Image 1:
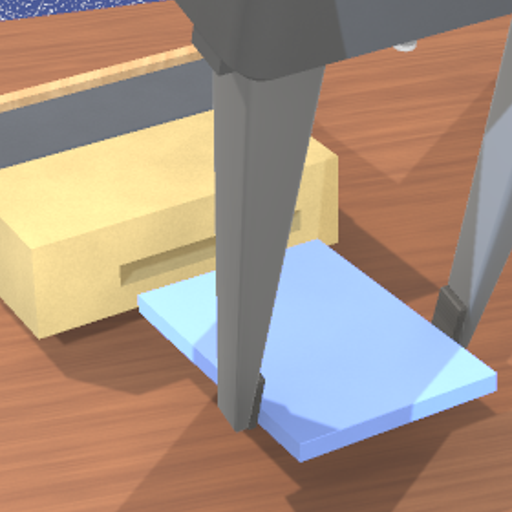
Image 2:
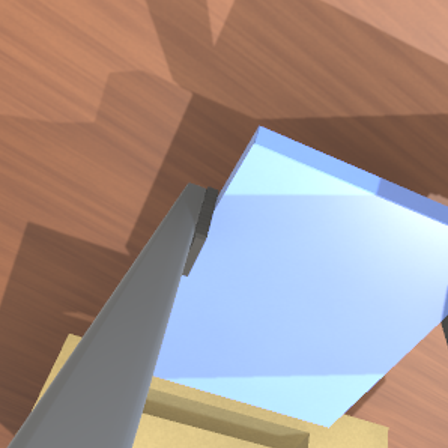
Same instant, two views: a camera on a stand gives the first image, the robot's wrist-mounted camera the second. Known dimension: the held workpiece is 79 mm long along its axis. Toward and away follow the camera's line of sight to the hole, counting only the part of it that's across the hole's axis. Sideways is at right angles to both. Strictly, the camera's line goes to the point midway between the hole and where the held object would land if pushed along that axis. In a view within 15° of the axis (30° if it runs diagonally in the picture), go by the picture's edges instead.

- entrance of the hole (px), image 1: [212, 247]
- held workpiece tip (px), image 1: [229, 274]
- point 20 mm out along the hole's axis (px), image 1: [251, 281]
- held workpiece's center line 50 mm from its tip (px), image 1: [333, 360]
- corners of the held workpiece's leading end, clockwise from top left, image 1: [137, 294], [317, 238], [318, 254], [138, 311]
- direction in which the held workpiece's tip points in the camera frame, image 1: [-0.49, -0.36, 0.79]
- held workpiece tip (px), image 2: [232, 389]
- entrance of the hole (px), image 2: [209, 417]
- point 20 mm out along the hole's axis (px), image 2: [239, 376]
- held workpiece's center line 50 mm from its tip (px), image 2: [322, 278]
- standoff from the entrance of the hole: 11.2 mm
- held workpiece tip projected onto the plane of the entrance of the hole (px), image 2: [216, 411]
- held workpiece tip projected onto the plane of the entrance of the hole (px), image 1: [208, 255]
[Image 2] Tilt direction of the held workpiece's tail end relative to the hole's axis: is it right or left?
right
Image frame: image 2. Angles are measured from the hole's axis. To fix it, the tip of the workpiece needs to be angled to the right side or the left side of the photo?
It needs to be angled to the right side.
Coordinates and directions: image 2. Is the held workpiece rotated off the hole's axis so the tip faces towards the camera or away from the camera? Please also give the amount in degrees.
away, 2 degrees
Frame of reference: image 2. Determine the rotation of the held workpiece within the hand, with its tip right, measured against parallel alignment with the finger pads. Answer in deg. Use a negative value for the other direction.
-1
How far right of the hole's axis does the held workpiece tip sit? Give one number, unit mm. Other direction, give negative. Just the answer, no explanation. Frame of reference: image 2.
0.5
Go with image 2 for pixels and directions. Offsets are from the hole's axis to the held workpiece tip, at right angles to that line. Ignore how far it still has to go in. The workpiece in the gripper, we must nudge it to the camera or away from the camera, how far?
To the camera, 2.3 mm.
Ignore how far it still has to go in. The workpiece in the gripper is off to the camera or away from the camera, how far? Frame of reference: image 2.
Away from the camera, 2.3 mm.
